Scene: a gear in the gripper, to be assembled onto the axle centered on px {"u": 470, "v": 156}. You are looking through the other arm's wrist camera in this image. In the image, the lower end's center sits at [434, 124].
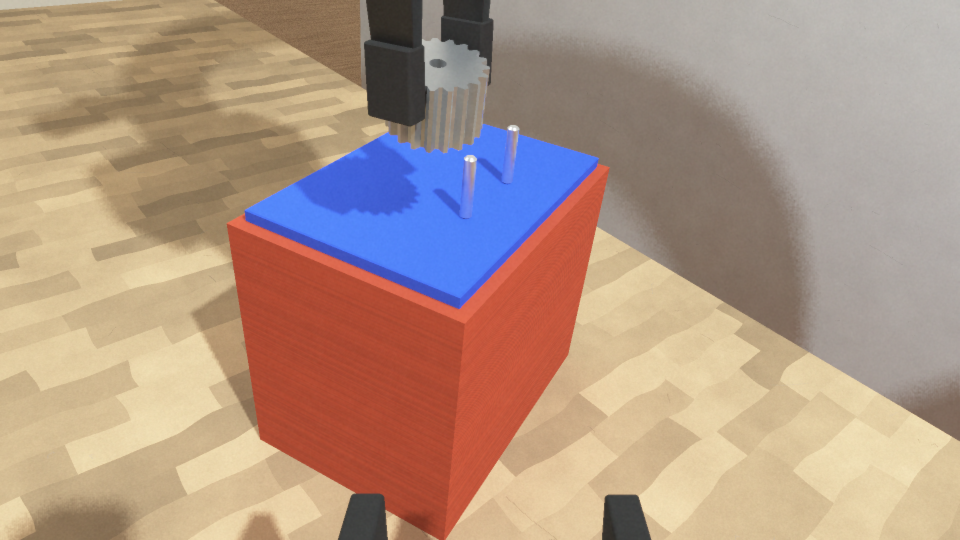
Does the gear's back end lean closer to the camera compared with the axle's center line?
yes

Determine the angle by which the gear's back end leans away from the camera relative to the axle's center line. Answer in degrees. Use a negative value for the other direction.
-11

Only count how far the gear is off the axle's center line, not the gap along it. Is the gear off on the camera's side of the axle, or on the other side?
the camera's side

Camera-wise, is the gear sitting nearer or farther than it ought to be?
nearer
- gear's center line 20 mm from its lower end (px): [437, 69]
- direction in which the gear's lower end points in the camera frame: [-0.10, 0.69, 0.72]

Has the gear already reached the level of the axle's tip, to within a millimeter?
no
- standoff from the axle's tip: 21 mm
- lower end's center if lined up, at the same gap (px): [475, 103]
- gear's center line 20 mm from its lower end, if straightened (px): [437, 63]
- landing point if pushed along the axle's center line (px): [431, 180]
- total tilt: 11°
